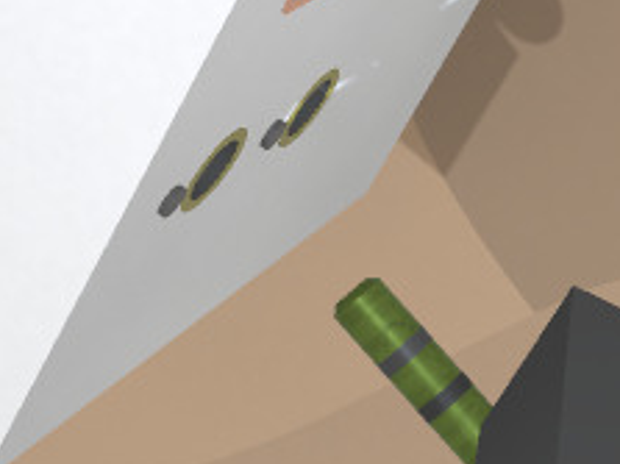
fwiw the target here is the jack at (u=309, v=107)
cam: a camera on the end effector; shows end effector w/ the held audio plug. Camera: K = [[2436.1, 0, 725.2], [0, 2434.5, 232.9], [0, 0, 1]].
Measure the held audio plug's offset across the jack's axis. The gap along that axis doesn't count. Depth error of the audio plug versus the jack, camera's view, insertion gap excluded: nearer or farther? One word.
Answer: nearer
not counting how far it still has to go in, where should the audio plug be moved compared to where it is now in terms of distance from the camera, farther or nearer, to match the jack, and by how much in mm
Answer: farther, 3.8 mm
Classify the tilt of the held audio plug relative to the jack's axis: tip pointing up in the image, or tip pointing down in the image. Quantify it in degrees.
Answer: up, 12 degrees
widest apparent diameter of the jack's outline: 70 px
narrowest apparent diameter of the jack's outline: 15 px
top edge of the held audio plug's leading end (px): (367, 277)
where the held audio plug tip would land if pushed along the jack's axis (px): (223, 197)
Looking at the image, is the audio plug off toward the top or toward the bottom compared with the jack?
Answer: It's off toward the bottom of the image.
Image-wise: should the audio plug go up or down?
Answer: Up
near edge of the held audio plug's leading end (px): (350, 292)
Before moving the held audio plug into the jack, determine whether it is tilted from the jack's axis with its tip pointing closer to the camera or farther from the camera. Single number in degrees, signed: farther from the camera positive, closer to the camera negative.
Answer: -10
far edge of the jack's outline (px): (314, 112)
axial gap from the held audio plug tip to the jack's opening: 0.93 cm
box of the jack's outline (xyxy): [287, 79, 330, 135]
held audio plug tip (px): (350, 291)
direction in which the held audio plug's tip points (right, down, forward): [-0.65, -0.75, -0.10]
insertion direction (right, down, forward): [-0.81, -0.59, 0.05]
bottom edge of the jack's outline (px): (287, 135)
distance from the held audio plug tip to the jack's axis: 0.82 cm
